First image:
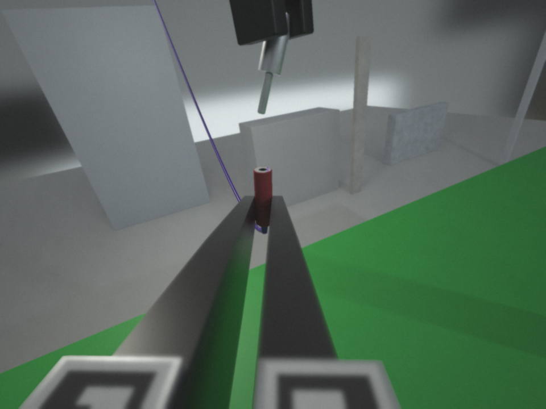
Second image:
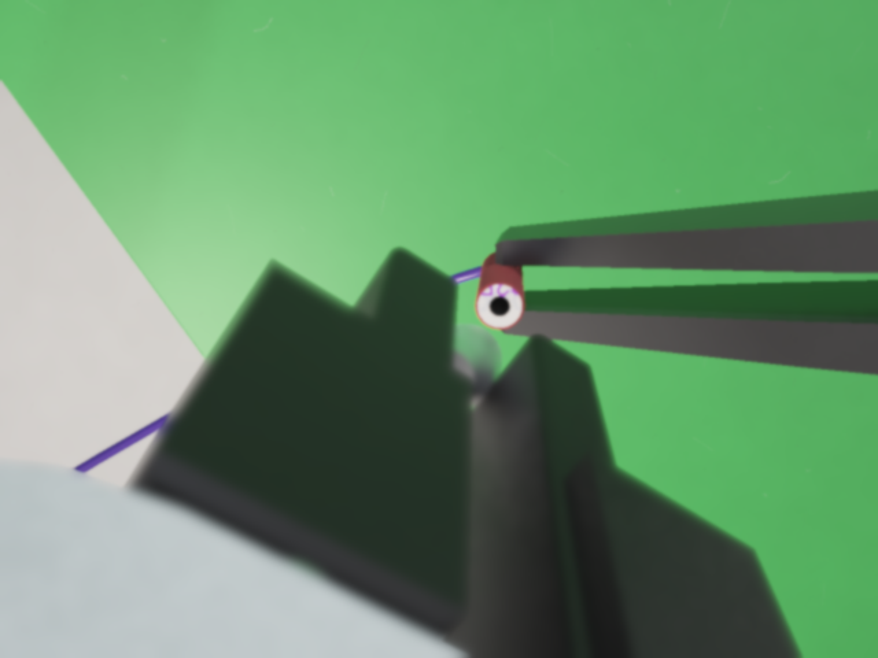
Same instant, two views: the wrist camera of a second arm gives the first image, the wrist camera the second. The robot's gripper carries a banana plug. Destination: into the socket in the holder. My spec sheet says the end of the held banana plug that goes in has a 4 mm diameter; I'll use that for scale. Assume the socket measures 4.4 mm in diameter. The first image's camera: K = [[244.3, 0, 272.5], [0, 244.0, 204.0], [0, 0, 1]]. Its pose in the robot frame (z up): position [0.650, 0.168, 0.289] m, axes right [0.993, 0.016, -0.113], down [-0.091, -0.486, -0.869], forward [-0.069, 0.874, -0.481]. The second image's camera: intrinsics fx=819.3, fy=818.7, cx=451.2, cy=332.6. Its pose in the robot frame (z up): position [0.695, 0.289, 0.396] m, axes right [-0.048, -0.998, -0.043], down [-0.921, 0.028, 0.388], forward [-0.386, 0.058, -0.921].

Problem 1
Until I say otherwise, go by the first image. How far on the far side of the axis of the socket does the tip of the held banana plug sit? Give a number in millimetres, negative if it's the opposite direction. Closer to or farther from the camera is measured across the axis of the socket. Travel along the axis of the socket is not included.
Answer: +3.1
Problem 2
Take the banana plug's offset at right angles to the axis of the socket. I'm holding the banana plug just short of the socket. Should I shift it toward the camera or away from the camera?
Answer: I should shift it toward the camera.
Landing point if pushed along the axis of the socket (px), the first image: [262, 167]
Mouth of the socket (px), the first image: [262, 169]
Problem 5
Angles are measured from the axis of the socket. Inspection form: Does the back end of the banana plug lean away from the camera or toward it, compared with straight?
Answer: The back end leans 2° away from the camera.
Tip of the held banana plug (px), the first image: [260, 113]
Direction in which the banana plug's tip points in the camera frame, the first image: [-0.23, 0.88, 0.41]
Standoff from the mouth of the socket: 27.3 mm
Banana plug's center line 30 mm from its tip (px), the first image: [275, 42]
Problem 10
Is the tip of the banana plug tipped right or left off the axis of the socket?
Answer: Left
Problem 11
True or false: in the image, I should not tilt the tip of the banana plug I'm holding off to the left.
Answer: True
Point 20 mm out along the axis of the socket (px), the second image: [497, 336]
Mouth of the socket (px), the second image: [499, 306]
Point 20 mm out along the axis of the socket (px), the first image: [261, 130]
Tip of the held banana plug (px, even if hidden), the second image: [478, 350]
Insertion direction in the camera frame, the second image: [0.07, -0.29, 0.95]
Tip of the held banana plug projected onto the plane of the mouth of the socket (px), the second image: [484, 307]
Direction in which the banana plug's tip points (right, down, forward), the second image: [0.13, -0.05, 0.99]
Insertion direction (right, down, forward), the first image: [0.01, 0.89, 0.46]
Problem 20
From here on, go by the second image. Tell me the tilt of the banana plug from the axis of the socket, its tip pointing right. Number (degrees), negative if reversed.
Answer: +5
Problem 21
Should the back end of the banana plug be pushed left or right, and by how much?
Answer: Right, 5°
